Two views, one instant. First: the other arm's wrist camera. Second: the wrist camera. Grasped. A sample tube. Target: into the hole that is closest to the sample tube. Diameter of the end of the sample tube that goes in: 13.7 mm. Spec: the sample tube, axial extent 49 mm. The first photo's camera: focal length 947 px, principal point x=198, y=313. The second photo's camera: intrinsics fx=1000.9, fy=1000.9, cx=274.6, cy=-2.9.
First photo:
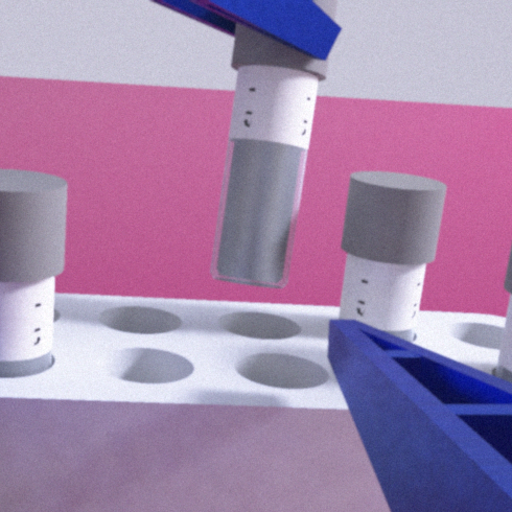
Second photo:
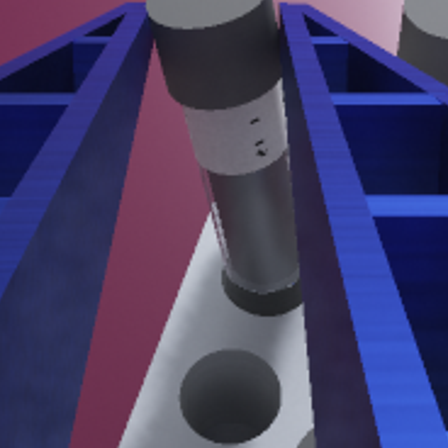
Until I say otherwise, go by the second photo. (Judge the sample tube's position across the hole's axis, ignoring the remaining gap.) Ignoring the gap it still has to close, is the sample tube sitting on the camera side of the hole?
Yes
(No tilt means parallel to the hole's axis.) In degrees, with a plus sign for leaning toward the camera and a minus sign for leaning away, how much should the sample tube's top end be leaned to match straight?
+7°
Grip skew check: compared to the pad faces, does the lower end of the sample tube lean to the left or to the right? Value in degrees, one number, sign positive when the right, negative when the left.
11
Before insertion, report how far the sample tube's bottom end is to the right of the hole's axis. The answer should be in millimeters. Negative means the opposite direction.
0.3
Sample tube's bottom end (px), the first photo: x=248, y=282
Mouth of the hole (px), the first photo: x=259, y=325
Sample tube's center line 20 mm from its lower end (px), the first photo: x=264, y=168
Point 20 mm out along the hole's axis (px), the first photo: x=271, y=215
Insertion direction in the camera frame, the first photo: [-0.08, 0.95, 0.31]
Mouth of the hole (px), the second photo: x=267, y=276
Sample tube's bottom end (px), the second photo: x=269, y=262
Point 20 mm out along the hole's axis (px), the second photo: x=270, y=195
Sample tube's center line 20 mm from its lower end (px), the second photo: x=246, y=164
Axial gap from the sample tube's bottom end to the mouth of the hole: 8.0 mm
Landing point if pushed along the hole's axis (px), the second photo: x=268, y=293
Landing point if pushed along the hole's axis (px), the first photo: x=243, y=326
